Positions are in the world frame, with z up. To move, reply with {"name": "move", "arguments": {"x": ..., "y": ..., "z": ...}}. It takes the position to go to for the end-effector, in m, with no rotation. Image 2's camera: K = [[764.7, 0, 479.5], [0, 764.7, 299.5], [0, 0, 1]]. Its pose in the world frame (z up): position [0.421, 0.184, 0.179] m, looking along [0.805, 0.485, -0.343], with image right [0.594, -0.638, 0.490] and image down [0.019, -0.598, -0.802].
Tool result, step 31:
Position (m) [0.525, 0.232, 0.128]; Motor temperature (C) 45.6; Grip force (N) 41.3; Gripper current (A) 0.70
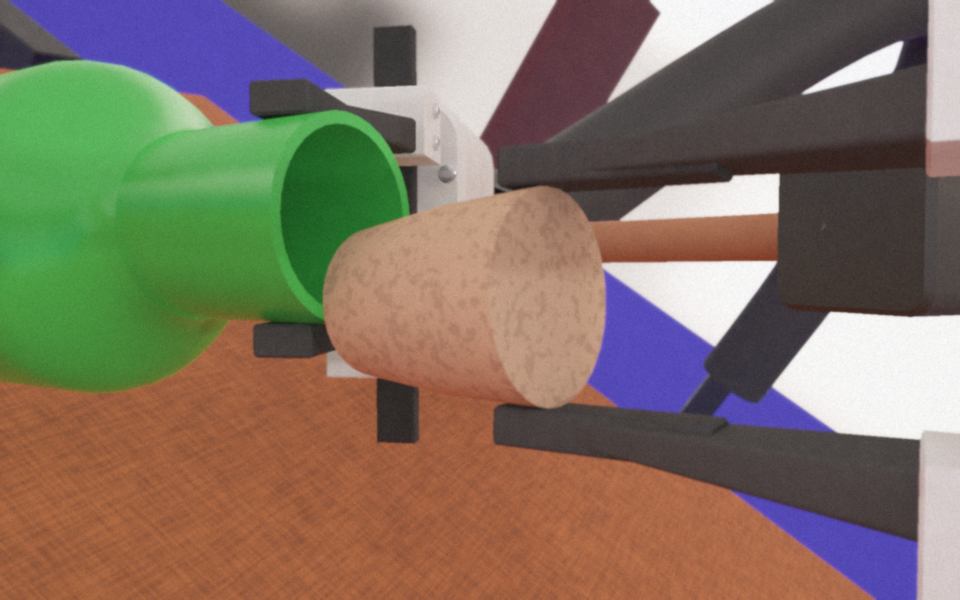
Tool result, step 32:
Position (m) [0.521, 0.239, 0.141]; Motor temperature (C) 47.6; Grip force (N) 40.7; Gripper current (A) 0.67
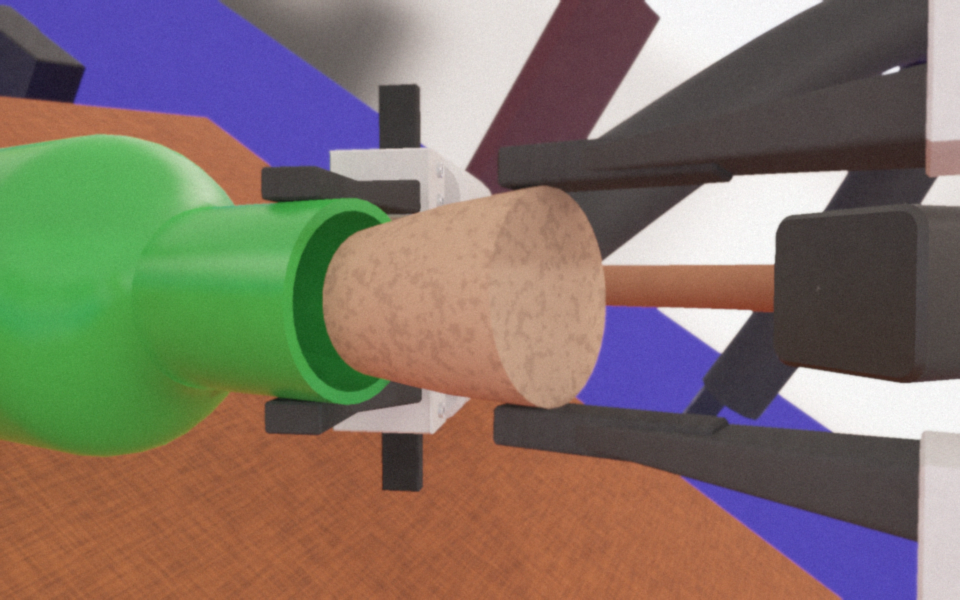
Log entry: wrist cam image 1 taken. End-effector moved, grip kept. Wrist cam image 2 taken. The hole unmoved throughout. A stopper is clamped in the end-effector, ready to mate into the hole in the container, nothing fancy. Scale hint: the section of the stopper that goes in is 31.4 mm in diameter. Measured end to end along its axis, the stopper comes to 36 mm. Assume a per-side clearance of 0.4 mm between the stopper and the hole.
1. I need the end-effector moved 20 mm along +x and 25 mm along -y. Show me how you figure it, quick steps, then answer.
Now at [0.521, 0.239, 0.141]
Move by [0.020, -0.025, 0.000]
x: 0.521 + 0.020 = 0.541
y: 0.239 - 0.025 = 0.214
z: 0.141 + 0.000 = 0.141
Answer: {"name": "move", "arguments": {"x": 0.541, "y": 0.214, "z": 0.141}}

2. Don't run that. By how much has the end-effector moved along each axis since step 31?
[-0.004, 0.007, 0.013]

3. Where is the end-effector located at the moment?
[0.521, 0.239, 0.141]
